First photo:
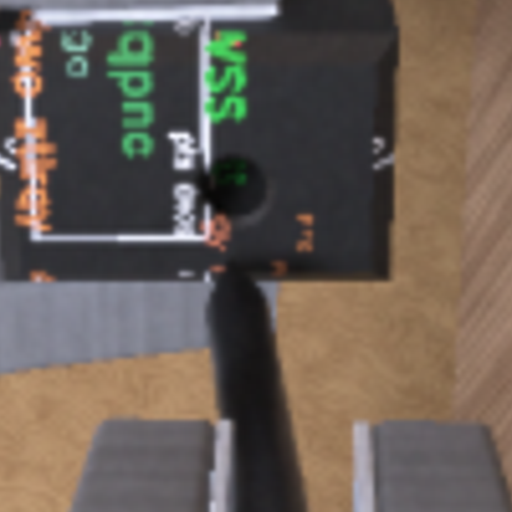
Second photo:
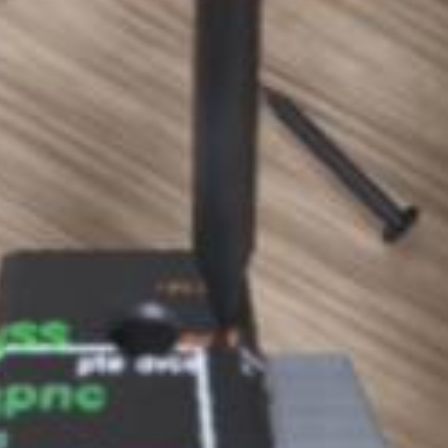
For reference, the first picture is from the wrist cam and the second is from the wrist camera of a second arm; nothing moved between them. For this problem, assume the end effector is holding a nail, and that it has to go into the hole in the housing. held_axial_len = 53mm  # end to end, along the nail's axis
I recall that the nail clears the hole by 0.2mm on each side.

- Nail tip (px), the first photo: x=230, y=262
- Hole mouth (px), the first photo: x=233, y=191
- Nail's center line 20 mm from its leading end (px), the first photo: x=248, y=382
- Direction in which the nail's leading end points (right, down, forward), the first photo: [-0.12, -0.35, 0.93]
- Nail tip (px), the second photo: x=221, y=328
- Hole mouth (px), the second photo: x=145, y=331
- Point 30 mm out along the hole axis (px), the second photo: x=148, y=39
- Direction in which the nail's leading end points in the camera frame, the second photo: [0.01, 0.94, 0.33]
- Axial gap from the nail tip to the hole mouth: 0.6 mm
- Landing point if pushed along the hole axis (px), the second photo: x=221, y=333
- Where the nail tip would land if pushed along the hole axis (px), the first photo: x=230, y=259
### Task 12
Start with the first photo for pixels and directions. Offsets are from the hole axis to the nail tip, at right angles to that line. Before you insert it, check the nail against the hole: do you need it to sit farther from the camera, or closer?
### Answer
Closer
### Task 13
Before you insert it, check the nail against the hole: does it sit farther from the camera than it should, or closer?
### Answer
Farther
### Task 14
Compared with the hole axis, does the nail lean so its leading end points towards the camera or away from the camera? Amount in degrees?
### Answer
1° away
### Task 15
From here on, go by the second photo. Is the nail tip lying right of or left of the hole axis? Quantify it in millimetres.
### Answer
7.1 mm right
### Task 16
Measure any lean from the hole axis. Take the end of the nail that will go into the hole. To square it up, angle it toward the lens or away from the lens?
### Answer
Away from the lens
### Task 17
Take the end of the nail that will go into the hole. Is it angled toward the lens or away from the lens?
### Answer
Toward the lens
